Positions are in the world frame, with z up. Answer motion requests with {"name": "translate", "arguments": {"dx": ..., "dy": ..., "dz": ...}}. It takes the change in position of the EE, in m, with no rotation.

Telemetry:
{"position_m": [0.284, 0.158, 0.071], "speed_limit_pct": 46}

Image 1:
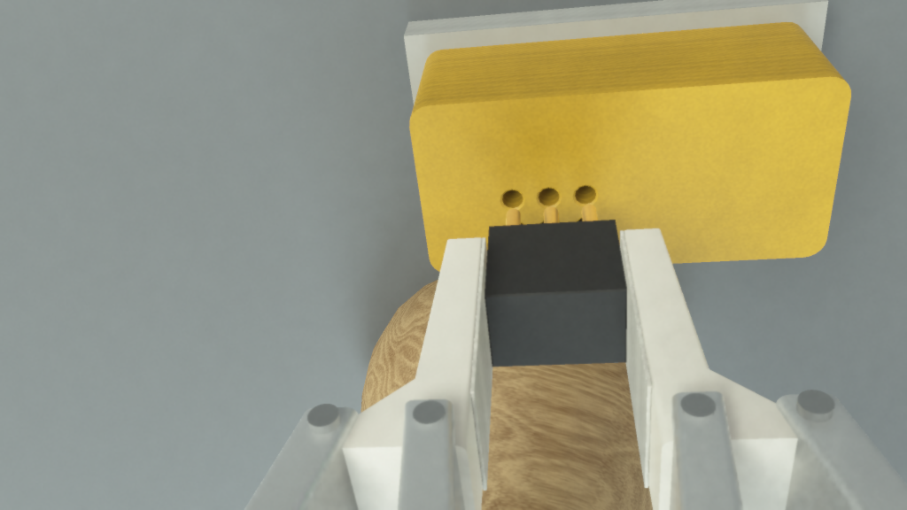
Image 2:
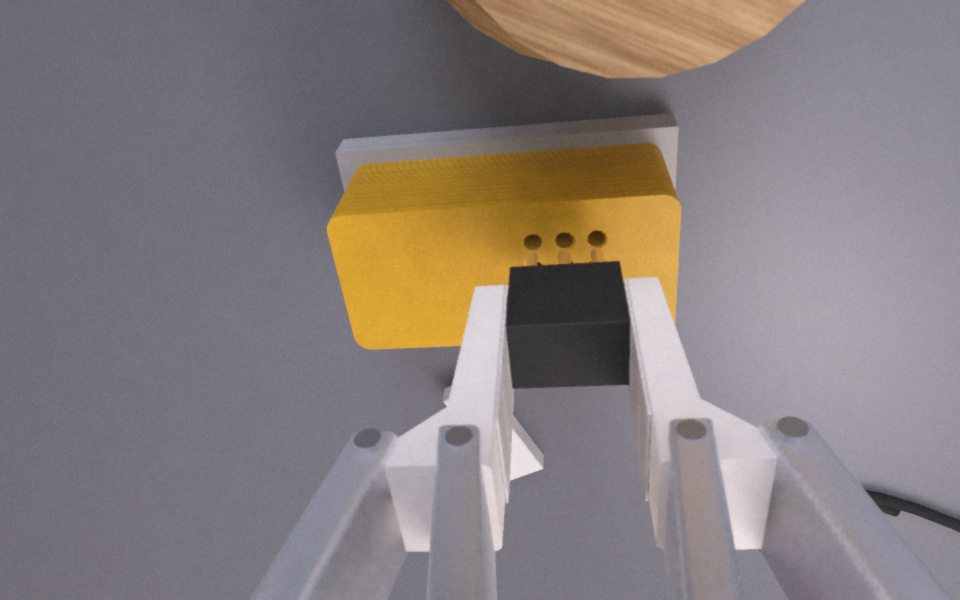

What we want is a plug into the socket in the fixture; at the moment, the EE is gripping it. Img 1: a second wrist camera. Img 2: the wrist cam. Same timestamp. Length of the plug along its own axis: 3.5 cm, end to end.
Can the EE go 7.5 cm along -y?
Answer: {"name": "translate", "arguments": {"dx": 0.000, "dy": -0.075, "dz": 0.000}}
